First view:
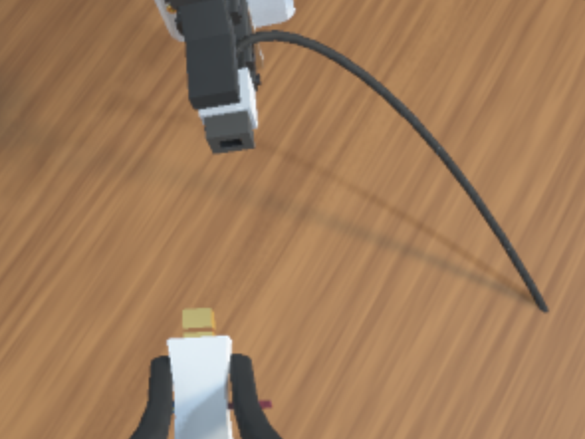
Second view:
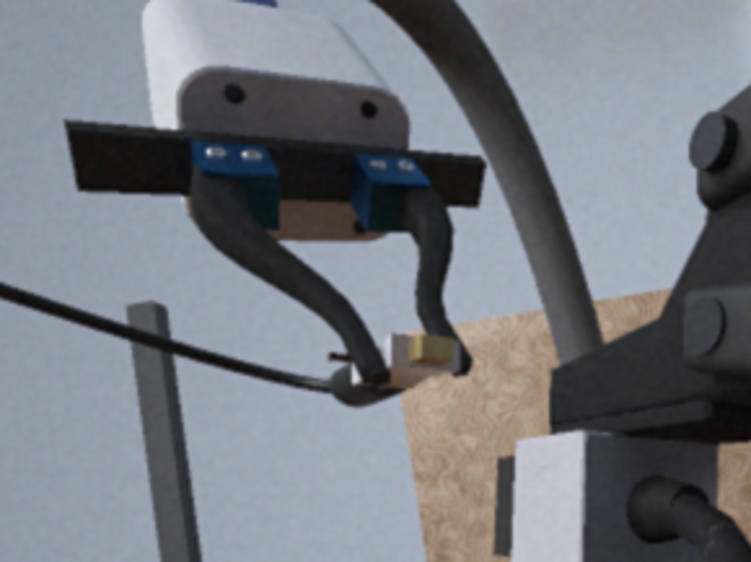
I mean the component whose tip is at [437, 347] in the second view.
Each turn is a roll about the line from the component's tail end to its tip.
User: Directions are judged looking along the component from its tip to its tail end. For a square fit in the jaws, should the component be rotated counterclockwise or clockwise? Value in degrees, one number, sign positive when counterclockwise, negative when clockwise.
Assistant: 11
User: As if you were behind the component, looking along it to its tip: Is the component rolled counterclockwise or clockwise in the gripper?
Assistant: Counterclockwise
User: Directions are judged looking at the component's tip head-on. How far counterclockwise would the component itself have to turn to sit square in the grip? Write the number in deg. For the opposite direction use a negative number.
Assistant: 11
